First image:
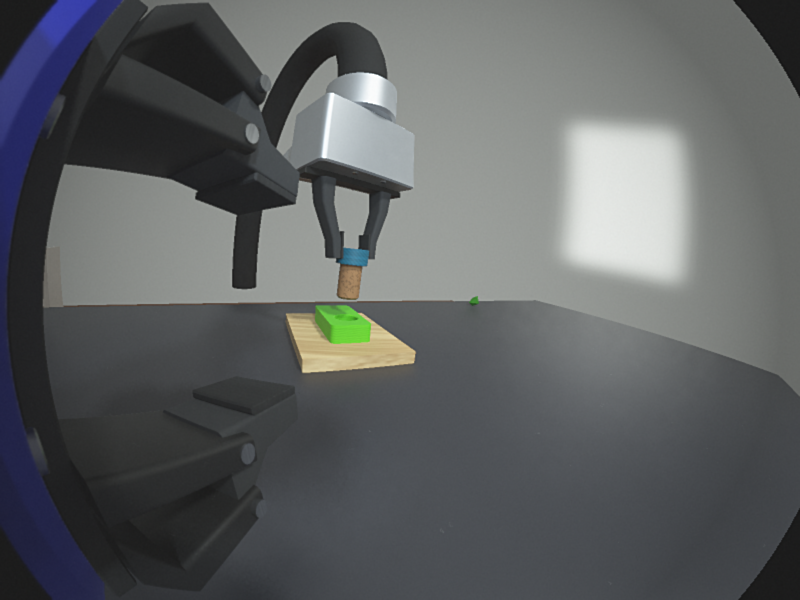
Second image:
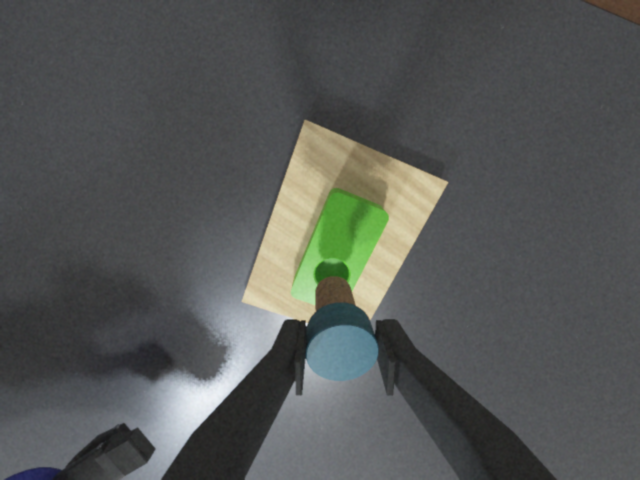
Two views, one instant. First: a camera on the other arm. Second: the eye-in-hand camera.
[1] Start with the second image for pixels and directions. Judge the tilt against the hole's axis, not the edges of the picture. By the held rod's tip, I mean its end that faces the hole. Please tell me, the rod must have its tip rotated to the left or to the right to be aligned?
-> To the right.

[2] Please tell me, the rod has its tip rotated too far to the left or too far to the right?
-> Too far to the left.
